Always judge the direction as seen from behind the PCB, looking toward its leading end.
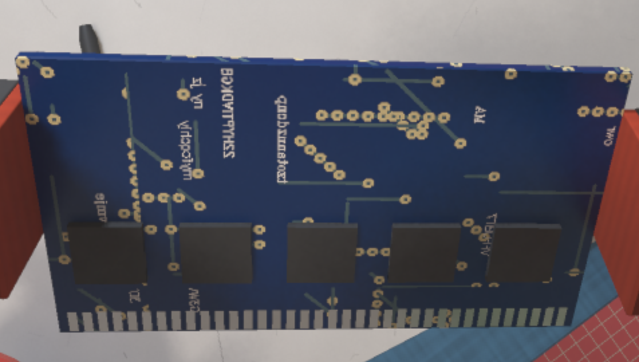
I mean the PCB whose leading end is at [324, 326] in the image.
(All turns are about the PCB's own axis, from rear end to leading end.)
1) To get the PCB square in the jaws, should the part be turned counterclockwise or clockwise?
Clockwise

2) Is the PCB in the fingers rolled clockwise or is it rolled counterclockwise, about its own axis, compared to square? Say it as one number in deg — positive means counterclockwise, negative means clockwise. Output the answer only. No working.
2.7
